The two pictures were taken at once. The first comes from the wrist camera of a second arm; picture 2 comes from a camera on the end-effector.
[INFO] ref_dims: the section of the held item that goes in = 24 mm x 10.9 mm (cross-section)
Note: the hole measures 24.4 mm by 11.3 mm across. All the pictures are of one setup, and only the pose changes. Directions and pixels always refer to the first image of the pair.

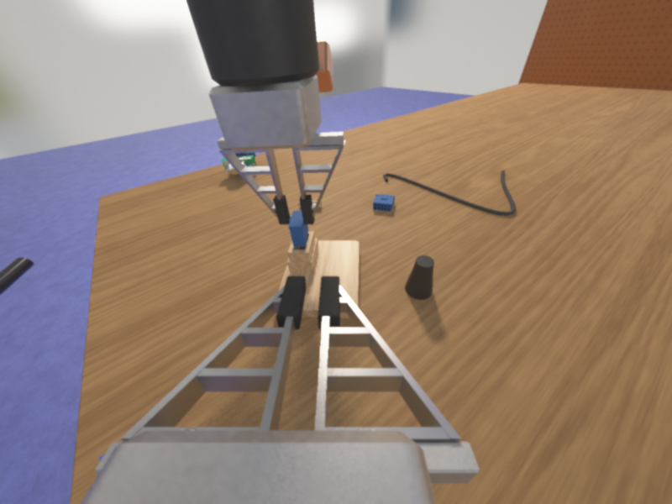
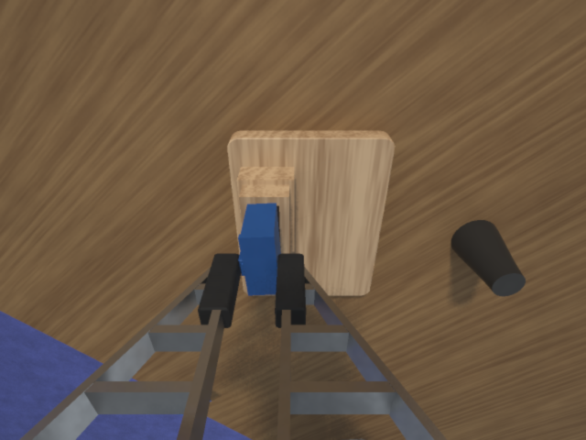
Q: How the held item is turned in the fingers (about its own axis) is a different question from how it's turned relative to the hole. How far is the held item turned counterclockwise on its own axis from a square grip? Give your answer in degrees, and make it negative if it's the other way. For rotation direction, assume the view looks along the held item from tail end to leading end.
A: 3
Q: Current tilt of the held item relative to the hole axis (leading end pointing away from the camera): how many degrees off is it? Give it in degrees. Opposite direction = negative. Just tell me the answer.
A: 0
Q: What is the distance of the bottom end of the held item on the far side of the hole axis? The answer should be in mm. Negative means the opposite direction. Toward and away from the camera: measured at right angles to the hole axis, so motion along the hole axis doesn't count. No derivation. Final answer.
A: 2.2
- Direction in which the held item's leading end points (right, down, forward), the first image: [0.06, 0.76, 0.65]
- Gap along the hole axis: 1.4 mm

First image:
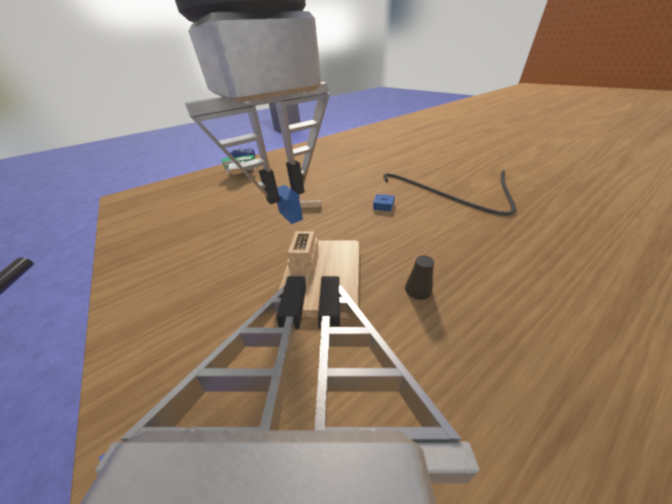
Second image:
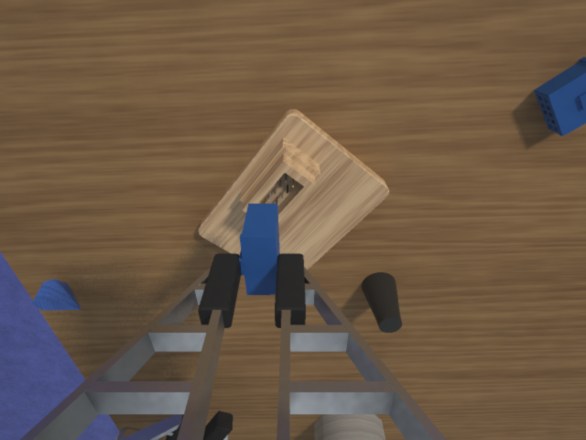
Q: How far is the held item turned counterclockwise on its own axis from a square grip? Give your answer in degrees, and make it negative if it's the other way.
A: 1
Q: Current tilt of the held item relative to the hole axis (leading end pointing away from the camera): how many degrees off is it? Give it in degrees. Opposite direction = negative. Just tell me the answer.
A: 0
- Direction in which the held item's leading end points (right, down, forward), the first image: [0.06, 0.76, 0.65]
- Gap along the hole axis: 27.9 mm

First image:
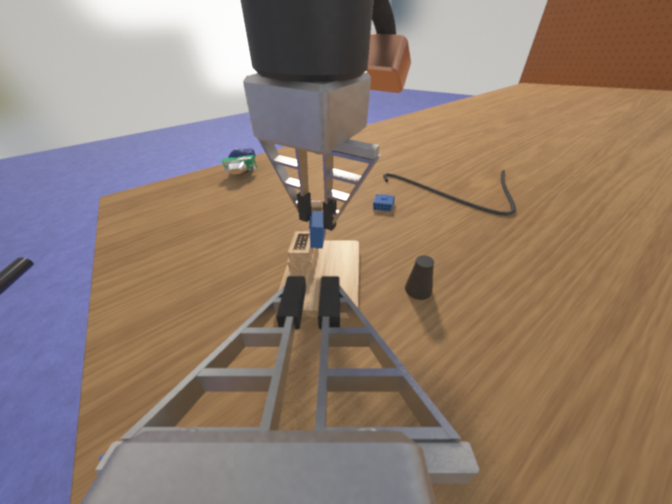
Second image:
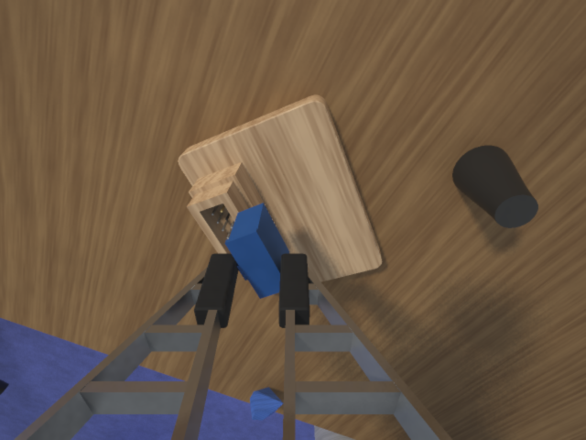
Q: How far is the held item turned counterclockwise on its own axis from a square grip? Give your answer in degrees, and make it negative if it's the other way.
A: 24
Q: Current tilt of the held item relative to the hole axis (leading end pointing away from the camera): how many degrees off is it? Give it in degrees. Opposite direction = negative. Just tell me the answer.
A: -1
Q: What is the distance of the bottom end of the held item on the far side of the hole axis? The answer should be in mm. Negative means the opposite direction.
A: -7.9
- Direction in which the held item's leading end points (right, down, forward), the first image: [-0.04, 0.78, 0.62]
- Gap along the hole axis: 3.9 mm

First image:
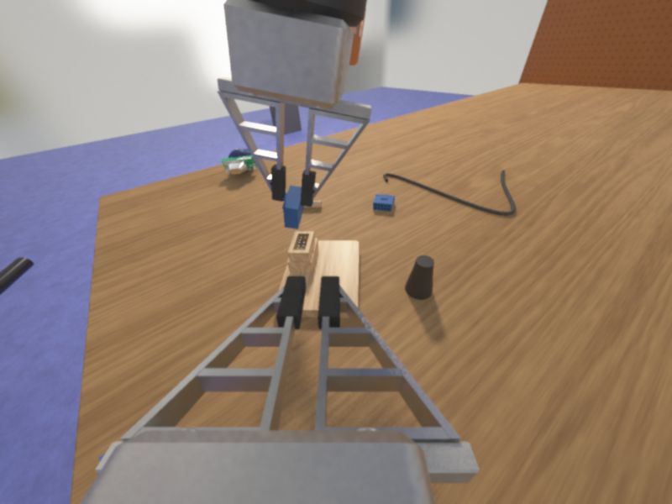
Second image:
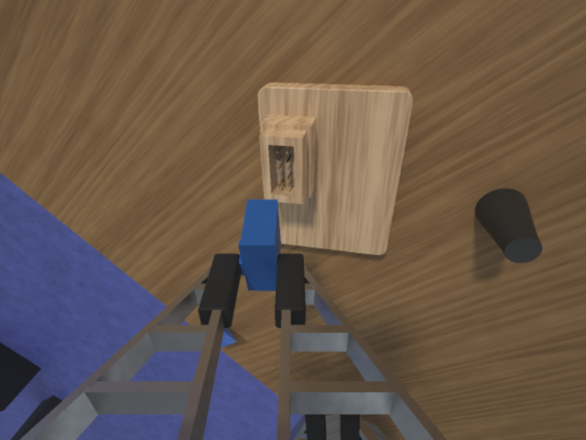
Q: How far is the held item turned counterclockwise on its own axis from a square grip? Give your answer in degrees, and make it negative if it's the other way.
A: 1
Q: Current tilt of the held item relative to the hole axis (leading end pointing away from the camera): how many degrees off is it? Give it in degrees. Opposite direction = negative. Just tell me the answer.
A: 14
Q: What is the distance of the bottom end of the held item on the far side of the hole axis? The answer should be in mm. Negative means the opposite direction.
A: -6.6
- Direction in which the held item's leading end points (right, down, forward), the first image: [-0.11, 0.60, 0.79]
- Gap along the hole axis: 29.8 mm
